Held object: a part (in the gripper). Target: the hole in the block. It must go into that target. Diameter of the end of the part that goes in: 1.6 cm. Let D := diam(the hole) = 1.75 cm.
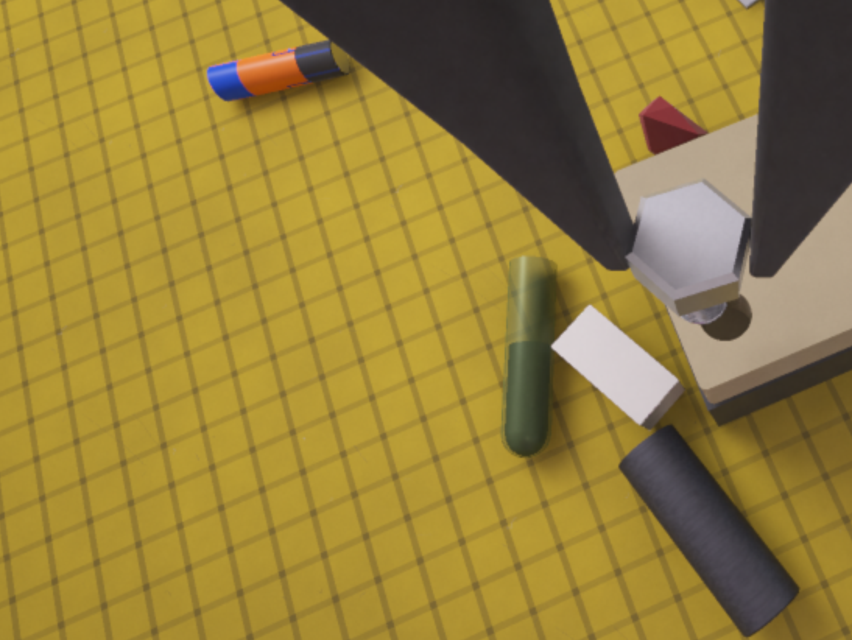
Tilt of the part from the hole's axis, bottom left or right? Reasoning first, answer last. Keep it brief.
Bottom at (699, 298)
30 mm back along its center line: (693, 262)
If it were straight, that would be at (688, 262)
The difference has a component of 5.3 px right
At about 4.18 px/mm, that's 5.3 / 4.18 = 1.3 mm
Its top leans asin(1.3 / 30) = 2° that way, so its bottom points left
Answer: Left
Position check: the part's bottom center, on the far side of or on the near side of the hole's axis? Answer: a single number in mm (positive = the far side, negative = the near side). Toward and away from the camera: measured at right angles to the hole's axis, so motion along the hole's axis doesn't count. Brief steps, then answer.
Bottom at (699, 298), hole at (725, 315)
Gap along the axis ≈ 31.2 mm
Pushed straight in, it lands at (708, 325)
Its miss has a component of 5.6 px to the near side
Scale that way ≈ 2.96 px/mm
Offset = 5.6 / 2.96 = 1.9 mm
Answer: -1.9
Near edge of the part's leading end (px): (706, 322)
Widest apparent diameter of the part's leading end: 51 px
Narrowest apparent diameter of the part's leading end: 49 px
